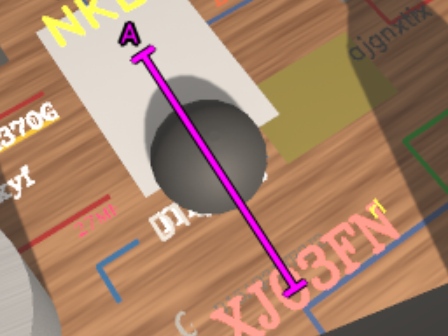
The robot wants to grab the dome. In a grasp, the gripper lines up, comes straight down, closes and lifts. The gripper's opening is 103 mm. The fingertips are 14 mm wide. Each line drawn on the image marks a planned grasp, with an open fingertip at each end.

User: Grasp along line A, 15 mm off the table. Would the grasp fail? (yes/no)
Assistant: yes
